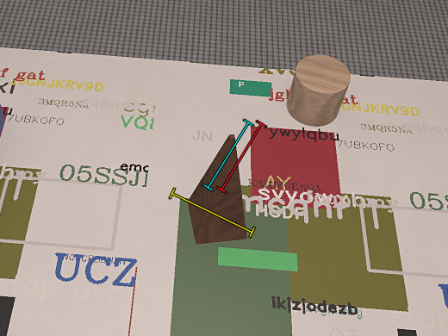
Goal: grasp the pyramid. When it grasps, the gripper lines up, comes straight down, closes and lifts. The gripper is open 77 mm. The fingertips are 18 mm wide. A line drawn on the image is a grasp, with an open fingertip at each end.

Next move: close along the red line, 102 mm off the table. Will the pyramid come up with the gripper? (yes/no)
no
